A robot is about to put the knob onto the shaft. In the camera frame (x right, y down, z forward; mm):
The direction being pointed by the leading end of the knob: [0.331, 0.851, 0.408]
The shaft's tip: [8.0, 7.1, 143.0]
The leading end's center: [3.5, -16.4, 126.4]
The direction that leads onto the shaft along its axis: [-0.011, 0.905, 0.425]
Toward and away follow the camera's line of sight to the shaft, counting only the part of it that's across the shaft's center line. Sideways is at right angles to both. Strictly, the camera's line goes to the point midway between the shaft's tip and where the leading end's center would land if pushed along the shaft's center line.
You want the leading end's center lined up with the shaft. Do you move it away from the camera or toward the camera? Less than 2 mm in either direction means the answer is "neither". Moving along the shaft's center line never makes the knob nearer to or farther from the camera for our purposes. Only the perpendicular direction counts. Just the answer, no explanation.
away

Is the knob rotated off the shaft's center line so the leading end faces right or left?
right

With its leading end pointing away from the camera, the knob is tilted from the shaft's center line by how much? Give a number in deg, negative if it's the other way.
+2

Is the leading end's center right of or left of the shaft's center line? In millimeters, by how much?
left, 4.5 mm
